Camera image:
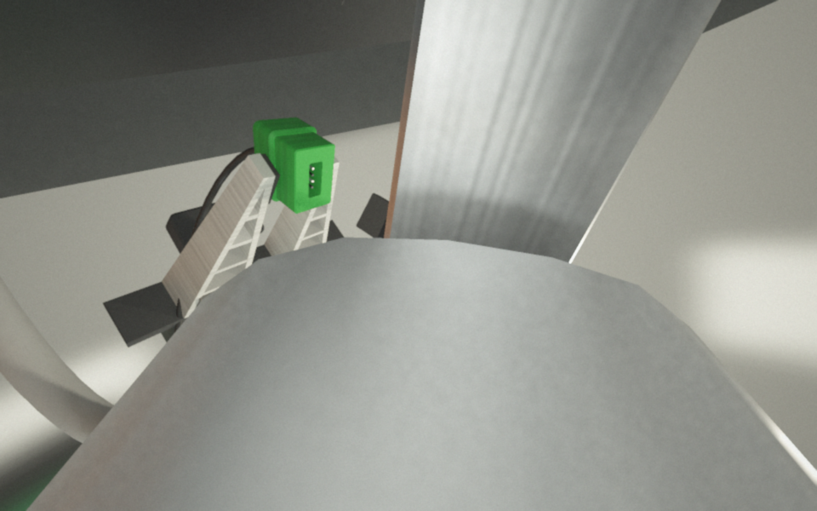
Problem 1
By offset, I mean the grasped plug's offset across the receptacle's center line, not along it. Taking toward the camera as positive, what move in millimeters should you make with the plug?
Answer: 4.2 mm
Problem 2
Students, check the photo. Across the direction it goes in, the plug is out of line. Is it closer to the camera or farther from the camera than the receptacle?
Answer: Farther
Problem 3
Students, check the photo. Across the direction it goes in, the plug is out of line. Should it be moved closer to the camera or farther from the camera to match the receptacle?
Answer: Closer
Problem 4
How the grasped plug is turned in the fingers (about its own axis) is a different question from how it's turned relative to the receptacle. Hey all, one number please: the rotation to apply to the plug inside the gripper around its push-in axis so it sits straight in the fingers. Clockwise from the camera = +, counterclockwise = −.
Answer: -29.6°
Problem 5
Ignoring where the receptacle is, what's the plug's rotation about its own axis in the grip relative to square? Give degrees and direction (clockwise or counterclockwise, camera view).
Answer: 29.6° clockwise
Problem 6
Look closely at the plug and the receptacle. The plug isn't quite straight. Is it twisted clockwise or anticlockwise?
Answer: clockwise
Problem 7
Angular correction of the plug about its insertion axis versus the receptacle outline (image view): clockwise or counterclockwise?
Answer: counterclockwise
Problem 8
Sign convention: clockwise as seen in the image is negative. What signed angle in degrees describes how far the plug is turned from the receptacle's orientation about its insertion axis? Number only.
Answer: -29.9
